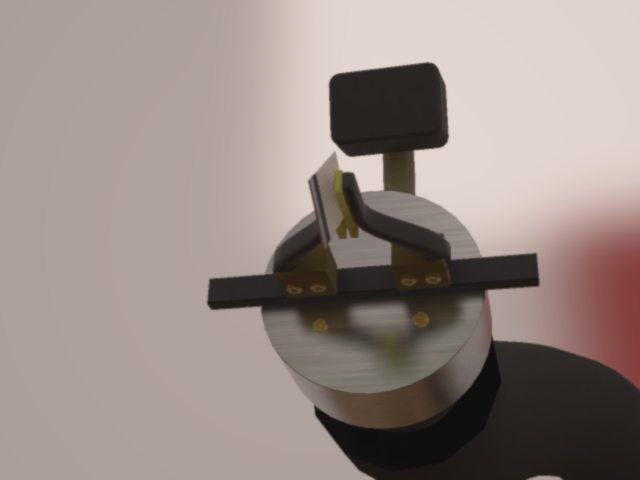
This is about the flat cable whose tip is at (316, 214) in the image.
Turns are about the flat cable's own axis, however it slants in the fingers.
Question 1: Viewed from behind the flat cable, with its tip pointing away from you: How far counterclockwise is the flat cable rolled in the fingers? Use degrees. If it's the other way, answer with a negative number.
-5.2
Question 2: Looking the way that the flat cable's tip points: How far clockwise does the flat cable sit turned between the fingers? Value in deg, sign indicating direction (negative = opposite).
5.2
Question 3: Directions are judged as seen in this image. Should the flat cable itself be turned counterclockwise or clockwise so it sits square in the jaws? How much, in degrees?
5.2° clockwise
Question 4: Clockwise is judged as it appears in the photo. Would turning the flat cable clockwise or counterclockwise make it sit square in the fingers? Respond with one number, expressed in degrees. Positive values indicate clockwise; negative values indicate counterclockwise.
5.2
